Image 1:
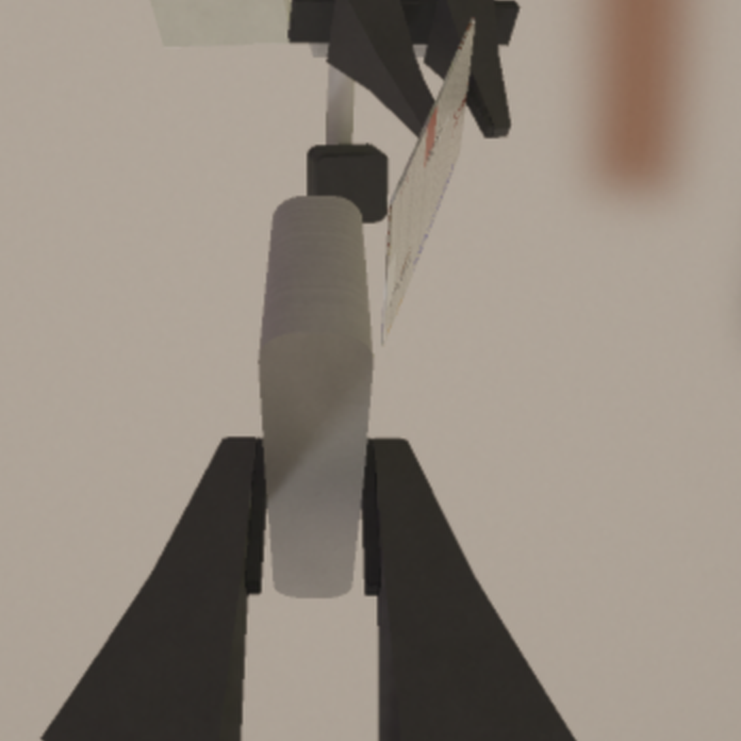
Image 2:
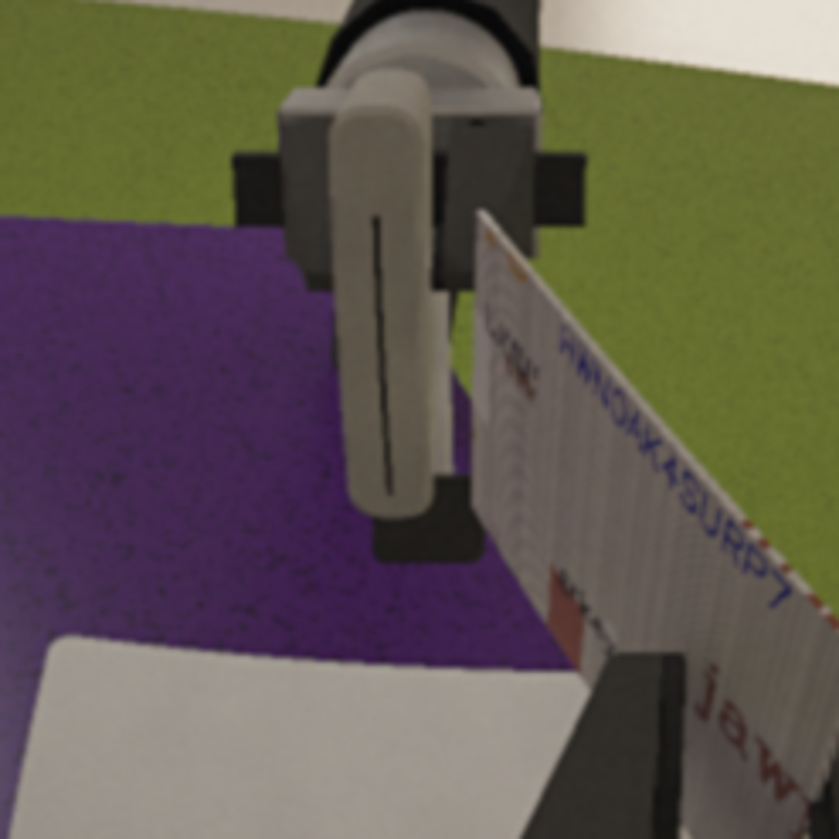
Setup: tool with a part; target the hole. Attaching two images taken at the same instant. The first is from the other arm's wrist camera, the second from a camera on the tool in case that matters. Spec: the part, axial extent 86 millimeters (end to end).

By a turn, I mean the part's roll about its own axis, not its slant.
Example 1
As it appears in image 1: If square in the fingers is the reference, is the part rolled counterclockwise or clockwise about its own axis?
Counterclockwise
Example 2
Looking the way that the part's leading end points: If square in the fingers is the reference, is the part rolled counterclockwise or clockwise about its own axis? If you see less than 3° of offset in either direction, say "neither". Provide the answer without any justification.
Clockwise
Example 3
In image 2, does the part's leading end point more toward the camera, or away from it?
Away
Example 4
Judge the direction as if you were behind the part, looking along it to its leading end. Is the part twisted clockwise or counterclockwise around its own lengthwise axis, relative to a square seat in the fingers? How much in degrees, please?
Clockwise, 10°
